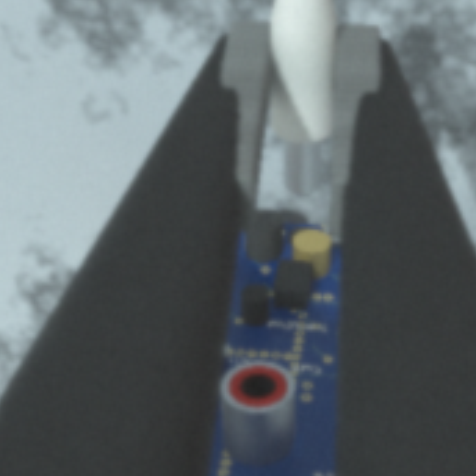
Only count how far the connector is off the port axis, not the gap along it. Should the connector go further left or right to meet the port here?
left
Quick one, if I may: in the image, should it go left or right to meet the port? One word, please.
left
